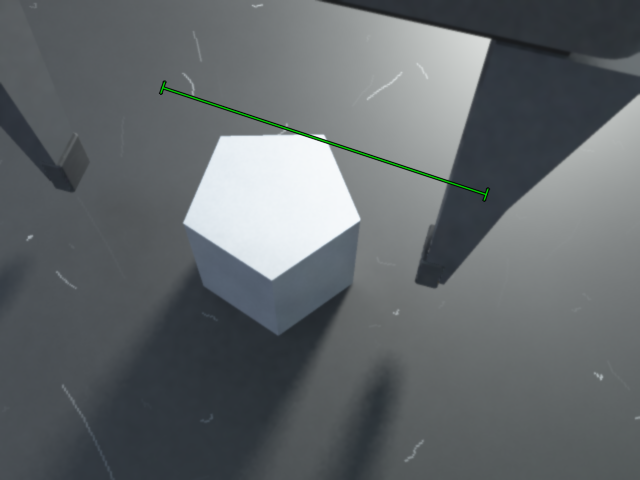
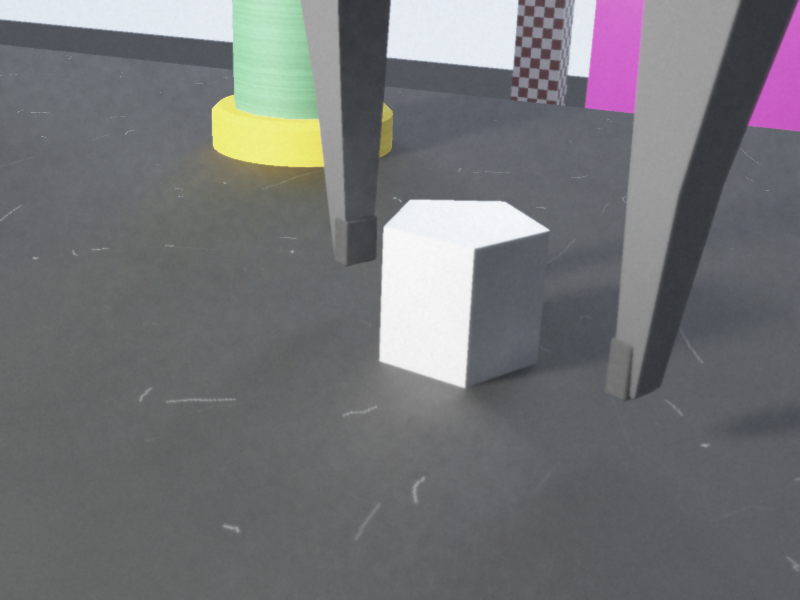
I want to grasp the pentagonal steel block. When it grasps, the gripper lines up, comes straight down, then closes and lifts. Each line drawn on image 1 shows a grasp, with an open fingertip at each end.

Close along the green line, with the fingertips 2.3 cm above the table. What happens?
The fingers miss it, and close on air.
